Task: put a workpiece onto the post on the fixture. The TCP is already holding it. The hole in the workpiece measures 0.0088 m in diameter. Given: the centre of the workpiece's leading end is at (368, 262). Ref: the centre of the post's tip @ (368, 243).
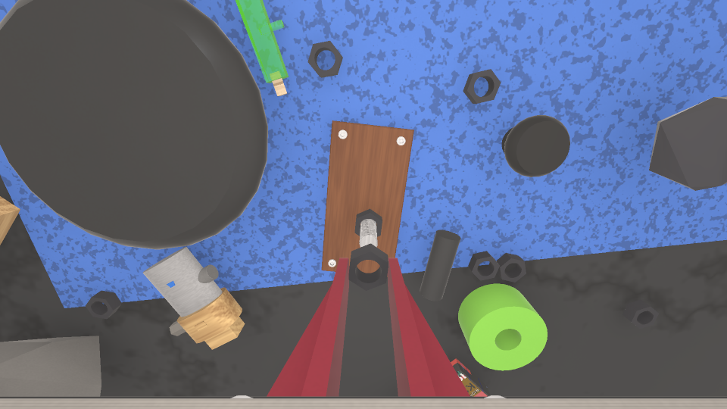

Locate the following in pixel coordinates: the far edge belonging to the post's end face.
(368, 251)
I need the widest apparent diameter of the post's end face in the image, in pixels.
18 px
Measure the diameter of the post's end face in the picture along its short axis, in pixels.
16 px
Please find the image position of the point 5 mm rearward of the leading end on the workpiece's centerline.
(368, 268)
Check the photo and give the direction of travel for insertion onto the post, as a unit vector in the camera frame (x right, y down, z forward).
[0.00, -0.31, 0.95]
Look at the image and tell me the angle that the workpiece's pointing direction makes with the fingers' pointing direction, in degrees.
0°
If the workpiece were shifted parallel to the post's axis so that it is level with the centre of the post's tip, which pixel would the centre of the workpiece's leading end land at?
(368, 236)
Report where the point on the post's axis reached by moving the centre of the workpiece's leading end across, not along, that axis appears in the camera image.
(368, 270)
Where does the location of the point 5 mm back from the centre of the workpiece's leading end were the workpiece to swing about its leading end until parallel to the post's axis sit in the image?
(368, 269)
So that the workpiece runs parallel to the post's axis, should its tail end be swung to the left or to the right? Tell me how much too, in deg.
0°
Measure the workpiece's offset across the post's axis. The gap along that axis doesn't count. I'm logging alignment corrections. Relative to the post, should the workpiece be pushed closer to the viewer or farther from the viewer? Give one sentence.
It should be pushed farther from the viewer.
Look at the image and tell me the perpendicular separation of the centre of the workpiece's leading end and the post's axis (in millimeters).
3.4 mm
